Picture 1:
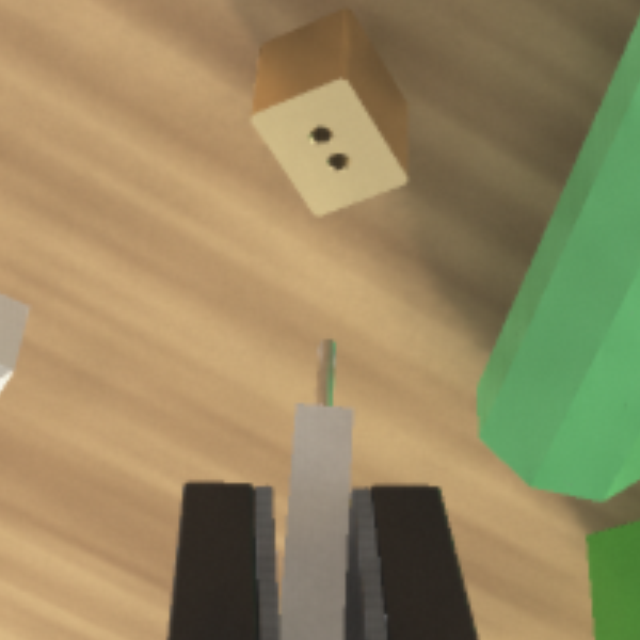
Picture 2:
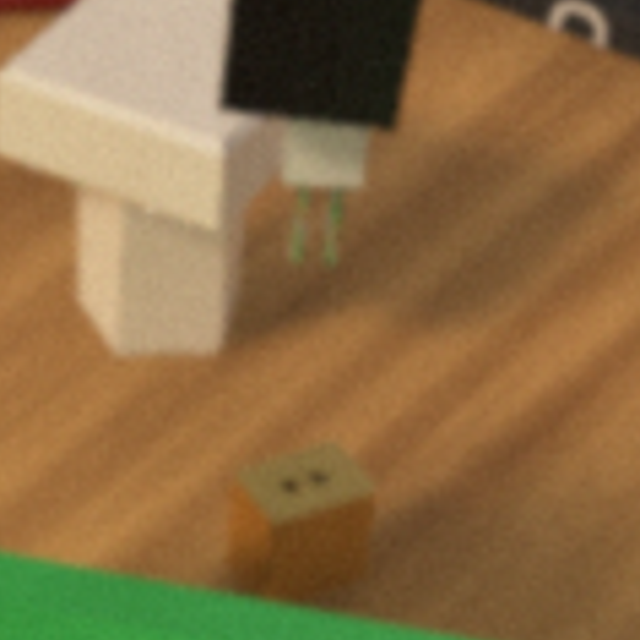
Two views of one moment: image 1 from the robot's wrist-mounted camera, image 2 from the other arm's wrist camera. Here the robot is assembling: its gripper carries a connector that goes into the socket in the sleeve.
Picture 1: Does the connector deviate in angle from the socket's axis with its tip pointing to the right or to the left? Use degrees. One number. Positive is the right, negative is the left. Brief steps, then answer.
Tip at [326, 359]
20 mm back along its center line: [315, 544]
If it were straight, that would be at [315, 544]
The difference has a component of 0.0 px to the right
At about 13.36 px/mm, that's 0.0 / 13.36 = 0.0 mm
Its rear end leans asin(0.0 / 20) = 0° that way
Answer: 0
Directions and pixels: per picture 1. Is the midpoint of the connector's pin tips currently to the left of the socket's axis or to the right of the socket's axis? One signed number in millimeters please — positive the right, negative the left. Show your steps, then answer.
Tip at [326, 359], socket at [329, 149]
Gap along the axis ≈ 26.7 mm
Pushed straight in, it lands at [338, 164]
Its miss has a component of 9.7 px to the right
Scale that way ≈ 10.62 px/mm
Offset = 9.7 / 10.62 = 0.9 mm
Answer: 0.9
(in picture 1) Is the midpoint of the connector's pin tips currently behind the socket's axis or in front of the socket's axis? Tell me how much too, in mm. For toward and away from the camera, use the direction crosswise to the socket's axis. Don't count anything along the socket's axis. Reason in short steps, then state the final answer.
Picture 1: tip at [326, 359], socket at [329, 149]
Picture 2: tip at [313, 259], socket at [305, 480]
Let g be the gap along the axis, d the offset away from picture 1's camera, and s the offset to the right in picture 1
s ≈ 0.9 mm
In picture 1 it looks 17.5 mm out along the axis: 0.61 g + 0.79 d = 17.5
In picture 2 it looks 21.1 mm out along the axis: 0.81 g - 0.03 d - 0.59 s = 21.1
Solving: g = 26.8 mm, d = 1.5 mm
Answer: 1.5 mm behind
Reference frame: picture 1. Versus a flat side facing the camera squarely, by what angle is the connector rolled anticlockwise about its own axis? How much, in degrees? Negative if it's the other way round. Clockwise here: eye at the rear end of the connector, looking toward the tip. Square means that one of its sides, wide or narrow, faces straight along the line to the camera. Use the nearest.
-1
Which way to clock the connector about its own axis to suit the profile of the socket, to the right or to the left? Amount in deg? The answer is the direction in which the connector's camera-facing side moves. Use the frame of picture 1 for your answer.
31° left
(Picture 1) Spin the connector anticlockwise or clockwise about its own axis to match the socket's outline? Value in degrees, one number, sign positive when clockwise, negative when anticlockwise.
-31
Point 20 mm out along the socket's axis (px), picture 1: [320, 291]
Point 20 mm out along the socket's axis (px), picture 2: [323, 315]
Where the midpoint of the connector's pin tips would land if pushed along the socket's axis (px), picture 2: [290, 485]
